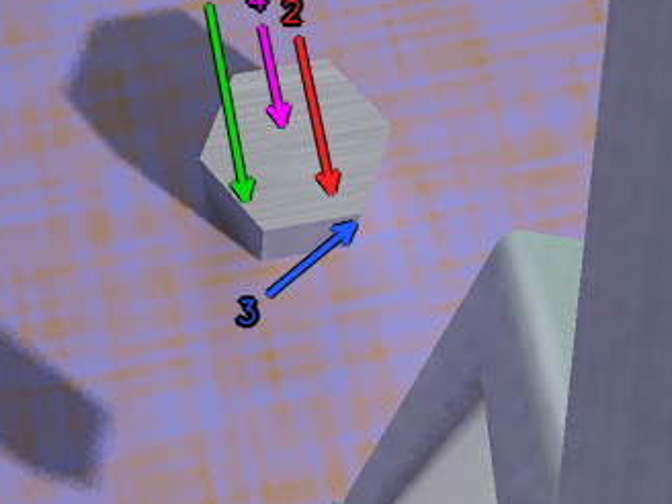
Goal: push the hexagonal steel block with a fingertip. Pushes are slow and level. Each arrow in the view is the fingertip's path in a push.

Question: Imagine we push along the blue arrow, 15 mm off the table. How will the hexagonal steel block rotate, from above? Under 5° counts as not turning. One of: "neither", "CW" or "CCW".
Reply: CCW

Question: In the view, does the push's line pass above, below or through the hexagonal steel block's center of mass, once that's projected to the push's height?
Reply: Below it

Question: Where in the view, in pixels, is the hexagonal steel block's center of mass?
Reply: (292, 164)

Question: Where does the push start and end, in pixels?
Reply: From (269, 293) to (352, 225)
